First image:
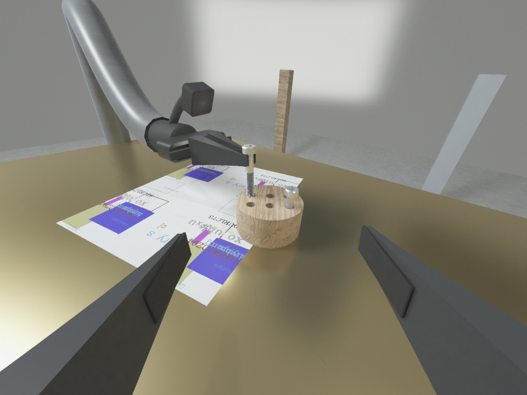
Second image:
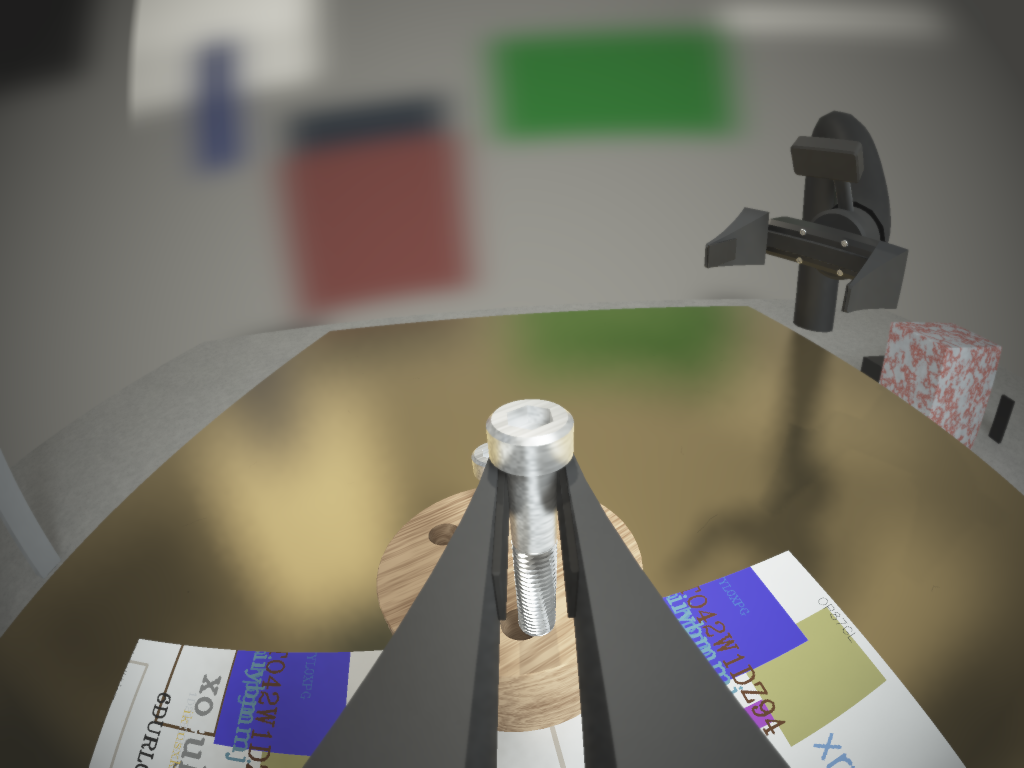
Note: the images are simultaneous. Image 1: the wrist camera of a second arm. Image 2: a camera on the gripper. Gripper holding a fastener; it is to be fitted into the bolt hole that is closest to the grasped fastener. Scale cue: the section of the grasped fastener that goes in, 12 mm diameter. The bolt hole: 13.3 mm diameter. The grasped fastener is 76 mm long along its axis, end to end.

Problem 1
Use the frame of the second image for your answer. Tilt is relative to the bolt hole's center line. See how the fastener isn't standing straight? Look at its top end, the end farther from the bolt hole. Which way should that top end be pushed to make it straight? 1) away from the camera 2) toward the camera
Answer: 1

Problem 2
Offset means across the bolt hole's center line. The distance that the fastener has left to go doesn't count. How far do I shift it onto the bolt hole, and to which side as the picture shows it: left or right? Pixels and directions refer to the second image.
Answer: 5.0 mm to the left

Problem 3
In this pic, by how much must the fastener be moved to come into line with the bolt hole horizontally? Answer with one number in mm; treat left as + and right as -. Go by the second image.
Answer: +5.0 mm
